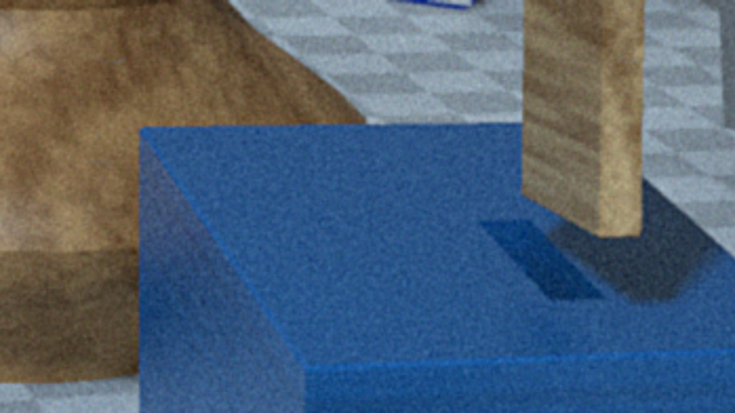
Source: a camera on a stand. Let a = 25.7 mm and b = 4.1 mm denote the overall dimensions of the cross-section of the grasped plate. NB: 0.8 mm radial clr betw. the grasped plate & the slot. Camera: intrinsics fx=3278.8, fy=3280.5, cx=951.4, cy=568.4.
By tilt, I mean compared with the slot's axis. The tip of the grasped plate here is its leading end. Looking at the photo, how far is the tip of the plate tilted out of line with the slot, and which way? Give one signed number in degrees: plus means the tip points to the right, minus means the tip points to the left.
2°
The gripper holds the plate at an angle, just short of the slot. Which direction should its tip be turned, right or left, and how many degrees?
Left, 2 degrees
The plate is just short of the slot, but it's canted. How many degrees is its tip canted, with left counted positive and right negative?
-2°
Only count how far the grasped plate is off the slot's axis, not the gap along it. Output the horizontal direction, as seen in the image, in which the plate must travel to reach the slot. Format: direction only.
left
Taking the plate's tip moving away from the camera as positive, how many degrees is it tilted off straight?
-7°
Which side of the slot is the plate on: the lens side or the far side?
the lens side
